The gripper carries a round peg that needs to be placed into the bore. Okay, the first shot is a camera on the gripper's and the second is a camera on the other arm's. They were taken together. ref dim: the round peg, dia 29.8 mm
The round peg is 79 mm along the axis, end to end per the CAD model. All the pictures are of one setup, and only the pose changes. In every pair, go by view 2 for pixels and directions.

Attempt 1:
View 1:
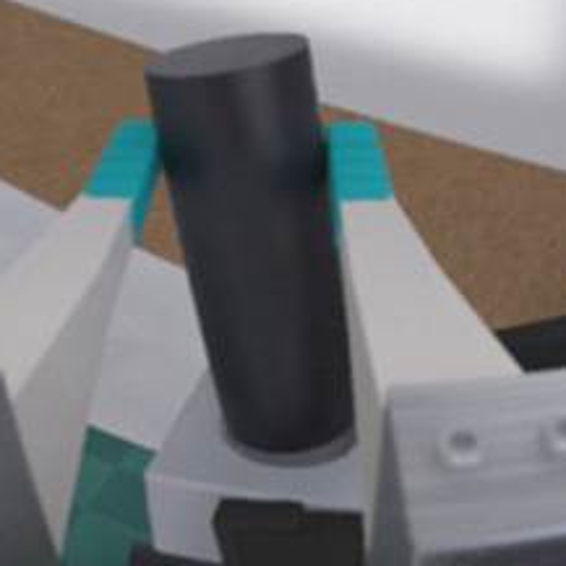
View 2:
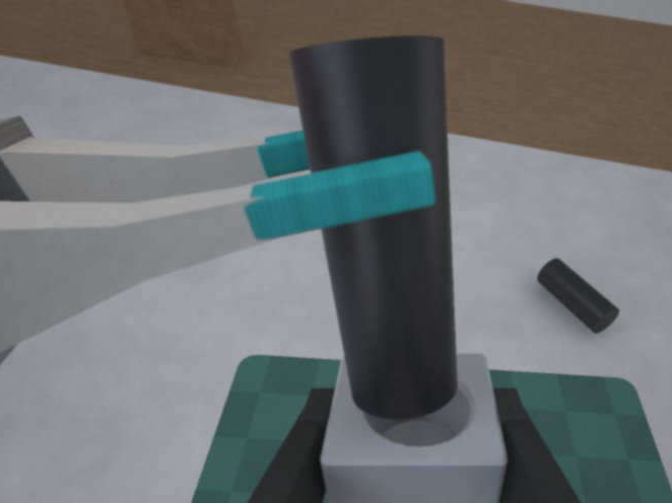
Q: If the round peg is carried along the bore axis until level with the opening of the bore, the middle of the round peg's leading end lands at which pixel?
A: (404, 405)

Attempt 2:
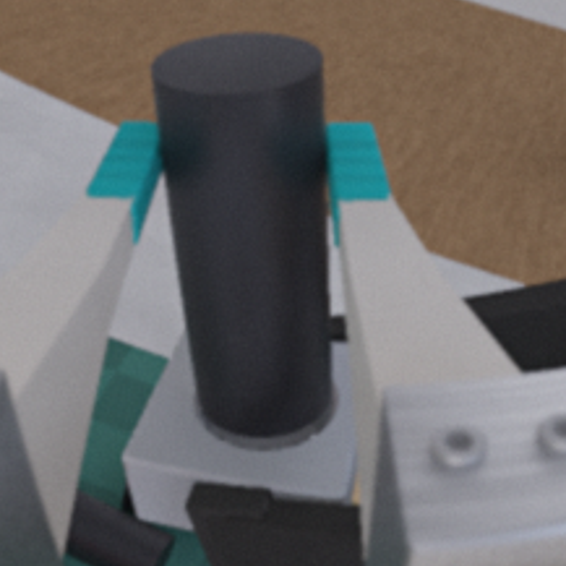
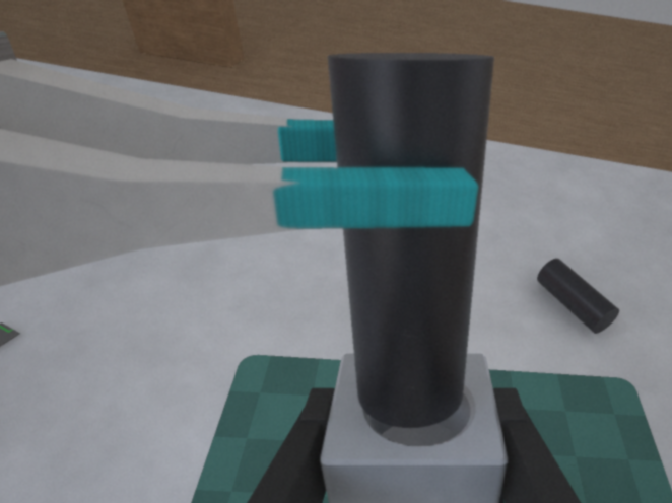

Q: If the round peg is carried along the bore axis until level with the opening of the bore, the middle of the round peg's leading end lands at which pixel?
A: (410, 405)

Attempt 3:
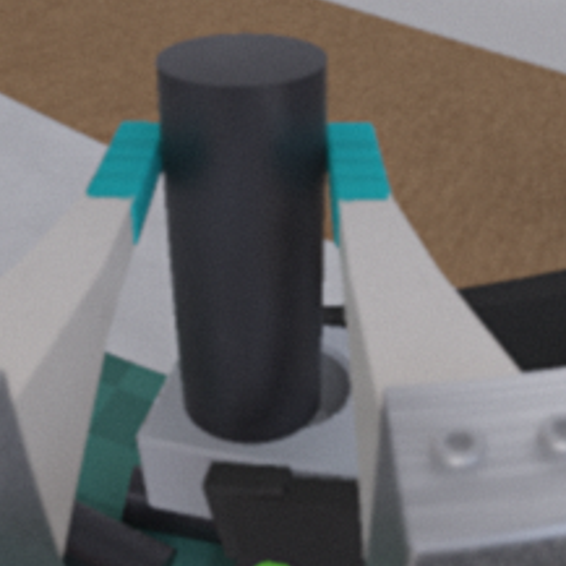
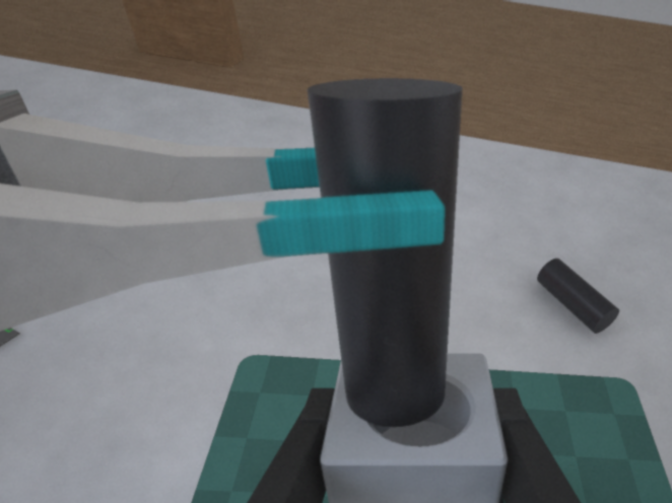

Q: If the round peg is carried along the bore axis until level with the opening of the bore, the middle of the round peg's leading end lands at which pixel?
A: (395, 391)
